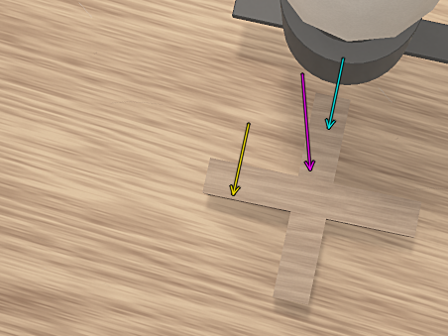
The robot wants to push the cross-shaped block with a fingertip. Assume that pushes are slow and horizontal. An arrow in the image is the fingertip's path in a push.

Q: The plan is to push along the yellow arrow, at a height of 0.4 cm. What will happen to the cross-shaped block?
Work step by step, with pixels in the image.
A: The push goes from [248, 123] to [233, 194].
In the image, it goes mostly down.
The center of mass is at [311, 198].
The push's line passes left of the center of mass.
Pushing down, left of the center of mass, turns it counterclockwise.
Answer: It slides, and turns counterclockwise by about 15° (seen from above).
